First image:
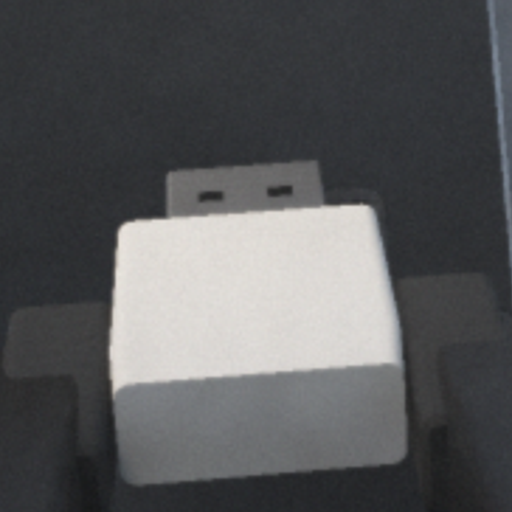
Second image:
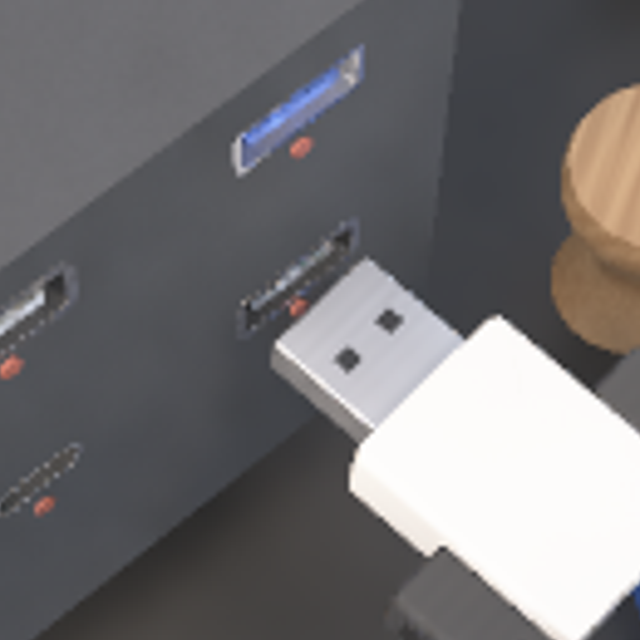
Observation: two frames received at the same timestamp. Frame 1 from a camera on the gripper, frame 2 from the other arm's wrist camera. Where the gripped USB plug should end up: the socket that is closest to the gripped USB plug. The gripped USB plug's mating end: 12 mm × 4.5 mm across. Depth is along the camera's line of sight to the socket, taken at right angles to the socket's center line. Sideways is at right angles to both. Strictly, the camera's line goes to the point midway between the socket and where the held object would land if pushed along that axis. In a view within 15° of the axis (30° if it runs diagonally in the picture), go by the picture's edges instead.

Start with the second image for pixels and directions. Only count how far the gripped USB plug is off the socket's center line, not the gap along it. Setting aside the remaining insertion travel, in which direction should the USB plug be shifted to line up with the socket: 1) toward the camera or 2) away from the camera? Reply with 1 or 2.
2
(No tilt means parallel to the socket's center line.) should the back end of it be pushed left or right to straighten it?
left
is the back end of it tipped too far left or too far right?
right
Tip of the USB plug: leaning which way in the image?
Left
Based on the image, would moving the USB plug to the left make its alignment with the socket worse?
Yes
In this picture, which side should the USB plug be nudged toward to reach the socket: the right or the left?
It should be nudged toward the right.
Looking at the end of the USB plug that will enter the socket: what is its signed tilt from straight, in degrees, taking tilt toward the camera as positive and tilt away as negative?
6°
